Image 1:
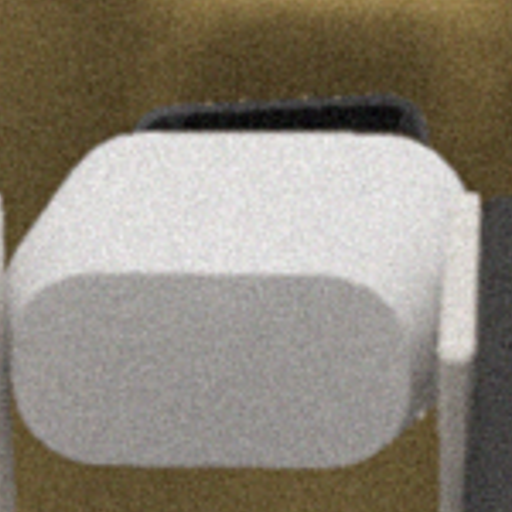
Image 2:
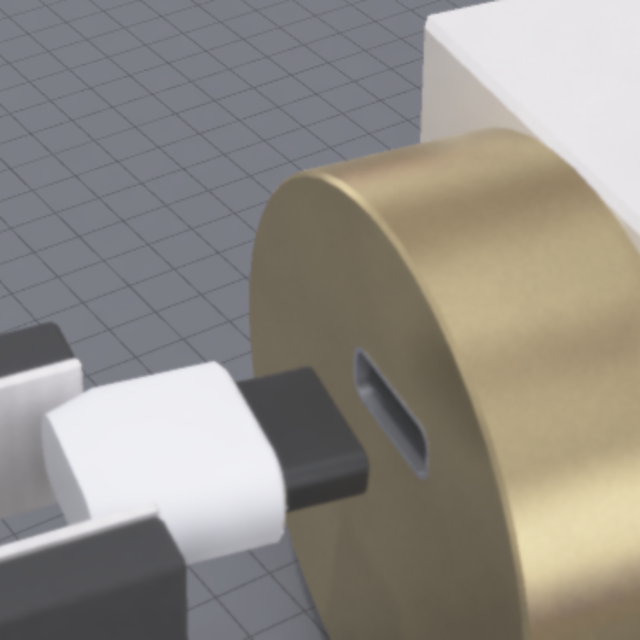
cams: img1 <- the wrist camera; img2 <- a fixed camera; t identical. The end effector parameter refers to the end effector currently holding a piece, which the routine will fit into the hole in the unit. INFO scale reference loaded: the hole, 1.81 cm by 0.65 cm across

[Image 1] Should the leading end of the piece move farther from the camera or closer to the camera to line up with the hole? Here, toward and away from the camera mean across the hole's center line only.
Farther
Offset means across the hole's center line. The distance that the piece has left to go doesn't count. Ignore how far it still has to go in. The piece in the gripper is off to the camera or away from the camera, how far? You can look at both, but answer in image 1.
To the camera, 1.4 mm.
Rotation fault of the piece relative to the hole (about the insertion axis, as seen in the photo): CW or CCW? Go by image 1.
CW
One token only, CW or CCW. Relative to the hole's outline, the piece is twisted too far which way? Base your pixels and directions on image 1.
CW
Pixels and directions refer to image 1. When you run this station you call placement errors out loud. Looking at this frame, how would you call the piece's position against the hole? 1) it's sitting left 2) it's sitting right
2
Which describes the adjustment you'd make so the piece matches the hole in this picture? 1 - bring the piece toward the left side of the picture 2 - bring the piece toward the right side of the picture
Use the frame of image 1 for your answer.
1
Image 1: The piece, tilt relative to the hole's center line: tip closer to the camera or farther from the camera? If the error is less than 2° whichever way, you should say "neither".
neither
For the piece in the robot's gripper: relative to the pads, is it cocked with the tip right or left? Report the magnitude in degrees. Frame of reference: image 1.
2° right
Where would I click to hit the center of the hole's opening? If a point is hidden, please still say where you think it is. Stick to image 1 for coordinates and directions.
(281, 156)
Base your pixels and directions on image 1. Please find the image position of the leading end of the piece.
(289, 177)
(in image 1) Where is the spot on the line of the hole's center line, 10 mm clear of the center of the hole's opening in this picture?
(264, 208)
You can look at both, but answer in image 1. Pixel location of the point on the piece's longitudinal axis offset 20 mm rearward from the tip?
(244, 287)
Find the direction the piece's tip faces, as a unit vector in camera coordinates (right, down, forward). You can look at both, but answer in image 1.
[0.03, -0.18, 0.98]
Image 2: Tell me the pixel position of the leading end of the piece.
(337, 428)
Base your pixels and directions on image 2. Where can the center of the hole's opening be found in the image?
(390, 411)
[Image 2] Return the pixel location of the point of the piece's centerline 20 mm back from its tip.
(170, 467)
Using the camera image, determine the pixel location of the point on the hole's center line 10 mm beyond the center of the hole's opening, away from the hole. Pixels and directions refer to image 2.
(310, 434)
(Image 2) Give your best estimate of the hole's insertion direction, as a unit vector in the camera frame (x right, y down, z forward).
[0.93, -0.22, 0.29]
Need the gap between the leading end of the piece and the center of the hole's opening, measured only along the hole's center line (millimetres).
7.3
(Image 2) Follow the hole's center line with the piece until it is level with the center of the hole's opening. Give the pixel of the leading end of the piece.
(395, 411)
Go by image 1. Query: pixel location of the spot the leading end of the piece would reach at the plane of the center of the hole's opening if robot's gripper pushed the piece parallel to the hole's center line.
(300, 140)
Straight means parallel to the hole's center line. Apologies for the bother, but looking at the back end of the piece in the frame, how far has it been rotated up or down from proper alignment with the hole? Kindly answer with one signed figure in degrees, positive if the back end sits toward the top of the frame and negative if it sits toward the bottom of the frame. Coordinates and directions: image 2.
+2°
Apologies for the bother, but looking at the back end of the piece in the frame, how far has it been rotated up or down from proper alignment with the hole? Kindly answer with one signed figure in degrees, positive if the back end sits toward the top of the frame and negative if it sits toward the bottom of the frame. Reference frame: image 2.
+2°
